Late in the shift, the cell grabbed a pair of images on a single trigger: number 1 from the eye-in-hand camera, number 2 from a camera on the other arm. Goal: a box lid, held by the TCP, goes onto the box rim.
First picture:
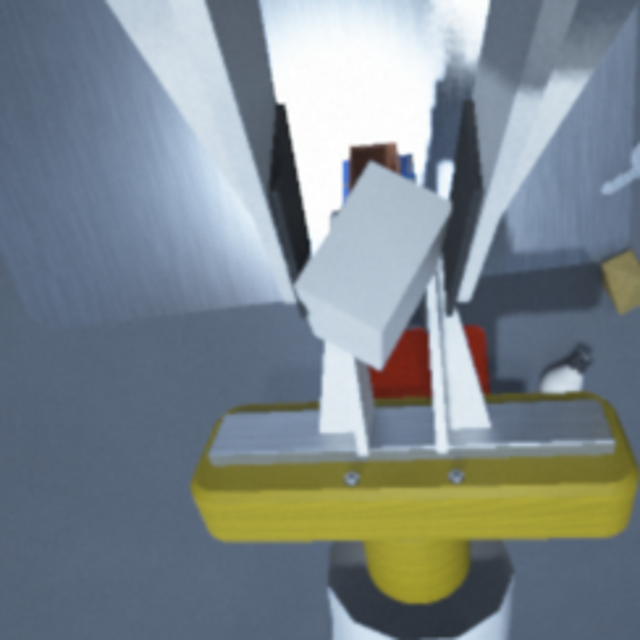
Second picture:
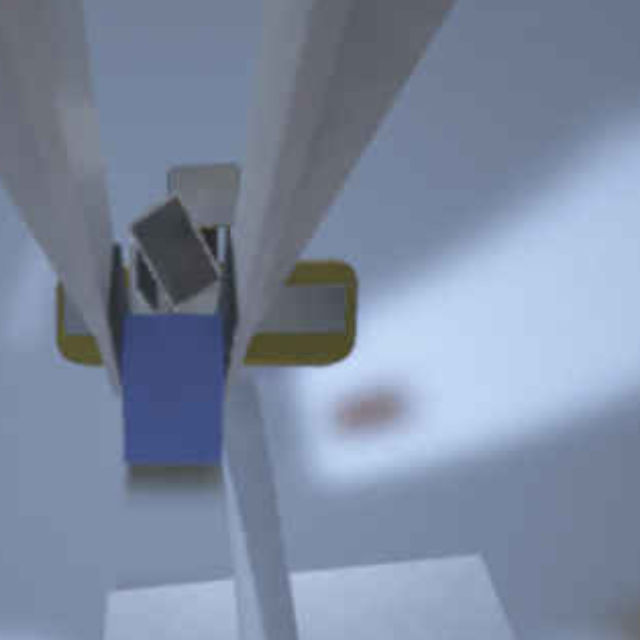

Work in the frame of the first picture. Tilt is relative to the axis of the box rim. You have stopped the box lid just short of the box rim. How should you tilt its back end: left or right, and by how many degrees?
Left, 6°
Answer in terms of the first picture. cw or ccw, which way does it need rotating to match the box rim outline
ccw
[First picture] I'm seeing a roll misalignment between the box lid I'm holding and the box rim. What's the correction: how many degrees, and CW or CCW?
30° CCW
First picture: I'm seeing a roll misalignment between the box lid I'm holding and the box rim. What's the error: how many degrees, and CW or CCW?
30° CW
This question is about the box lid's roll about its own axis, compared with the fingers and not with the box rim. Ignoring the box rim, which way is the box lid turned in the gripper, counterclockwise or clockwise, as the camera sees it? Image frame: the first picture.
It's turned clockwise in the gripper.
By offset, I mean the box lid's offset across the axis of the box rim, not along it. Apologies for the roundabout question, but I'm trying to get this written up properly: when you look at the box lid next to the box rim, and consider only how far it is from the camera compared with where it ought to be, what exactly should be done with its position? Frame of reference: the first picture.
Move it farther from the camera
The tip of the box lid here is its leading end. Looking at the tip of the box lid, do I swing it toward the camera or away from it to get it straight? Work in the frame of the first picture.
Toward
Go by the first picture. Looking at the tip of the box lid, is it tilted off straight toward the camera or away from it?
Away
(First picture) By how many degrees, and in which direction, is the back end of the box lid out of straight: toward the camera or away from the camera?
6°, toward the camera
